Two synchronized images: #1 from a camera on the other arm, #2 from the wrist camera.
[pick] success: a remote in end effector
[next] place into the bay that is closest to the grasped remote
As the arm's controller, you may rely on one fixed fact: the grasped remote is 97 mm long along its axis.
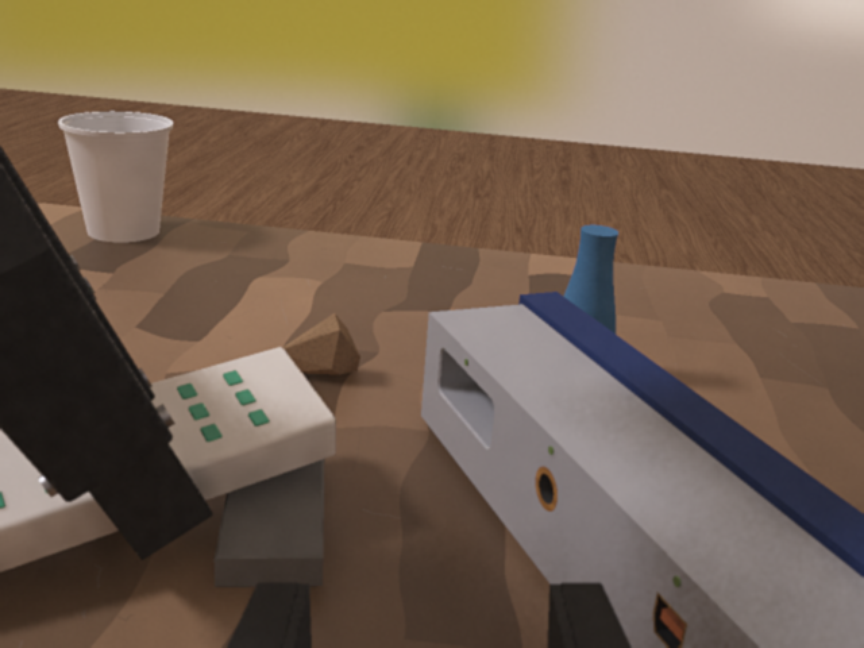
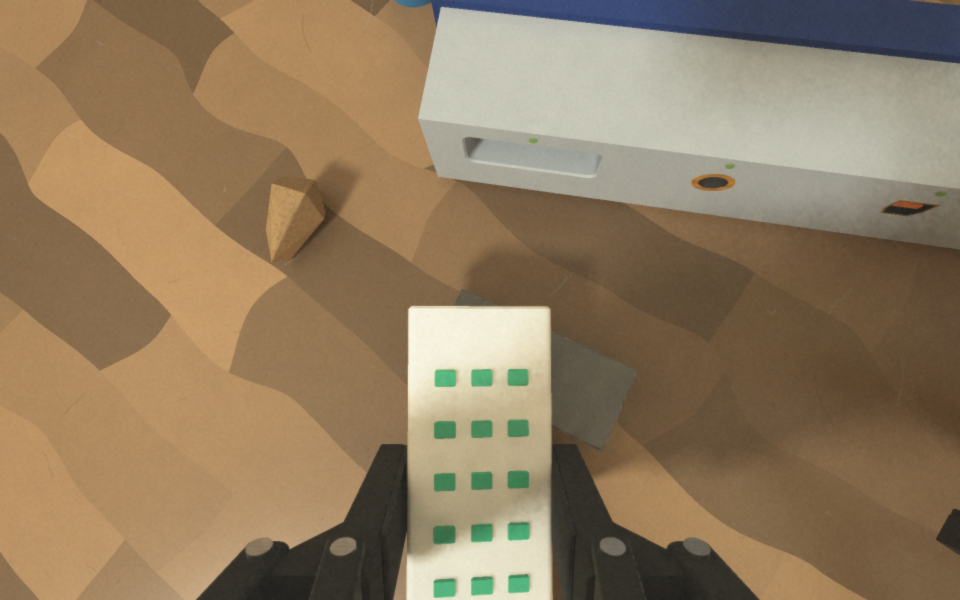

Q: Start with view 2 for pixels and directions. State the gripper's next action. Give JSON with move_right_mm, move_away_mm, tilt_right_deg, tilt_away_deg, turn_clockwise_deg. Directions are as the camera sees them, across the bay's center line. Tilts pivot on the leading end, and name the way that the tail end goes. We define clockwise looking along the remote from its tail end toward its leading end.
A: {"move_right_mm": 7.0, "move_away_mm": 0.6, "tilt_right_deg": -10, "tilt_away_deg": -6, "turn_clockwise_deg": -11}

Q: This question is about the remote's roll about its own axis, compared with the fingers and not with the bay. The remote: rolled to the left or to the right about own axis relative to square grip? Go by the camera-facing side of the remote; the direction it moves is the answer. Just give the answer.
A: right

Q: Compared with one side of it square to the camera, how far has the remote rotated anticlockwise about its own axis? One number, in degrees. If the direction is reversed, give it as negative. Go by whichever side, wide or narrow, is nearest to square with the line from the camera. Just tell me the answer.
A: -6
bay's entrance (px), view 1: (463, 396)
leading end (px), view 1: (308, 398)
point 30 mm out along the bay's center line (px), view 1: (359, 409)
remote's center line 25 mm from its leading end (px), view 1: (216, 427)
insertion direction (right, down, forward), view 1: [0.93, -0.08, 0.37]
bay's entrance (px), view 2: (531, 158)
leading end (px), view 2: (478, 307)
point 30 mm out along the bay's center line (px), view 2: (513, 267)
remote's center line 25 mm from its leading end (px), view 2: (478, 407)
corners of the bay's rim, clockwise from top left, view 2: (463, 137), (603, 155), (594, 178), (467, 160)
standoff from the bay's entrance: 41.8 mm
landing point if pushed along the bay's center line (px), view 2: (505, 153)
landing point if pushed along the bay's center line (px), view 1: (454, 381)
